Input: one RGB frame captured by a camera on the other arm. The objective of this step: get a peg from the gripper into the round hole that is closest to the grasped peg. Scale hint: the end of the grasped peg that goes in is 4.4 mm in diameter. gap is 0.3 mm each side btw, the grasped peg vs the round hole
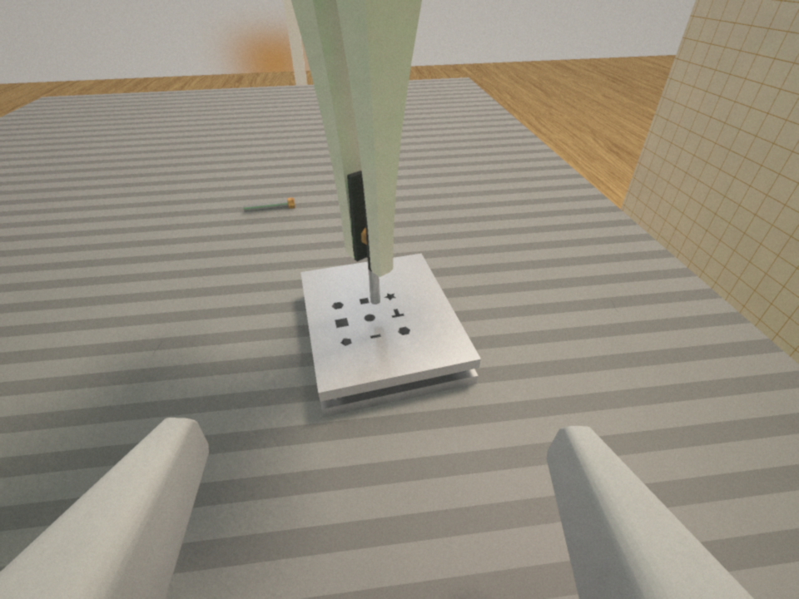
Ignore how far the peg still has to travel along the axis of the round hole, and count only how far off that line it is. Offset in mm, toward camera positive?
-1.9 mm

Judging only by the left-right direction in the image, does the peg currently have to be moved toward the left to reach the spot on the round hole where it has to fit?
Yes

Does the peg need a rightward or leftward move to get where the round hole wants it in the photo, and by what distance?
Leftward, 3.0 mm
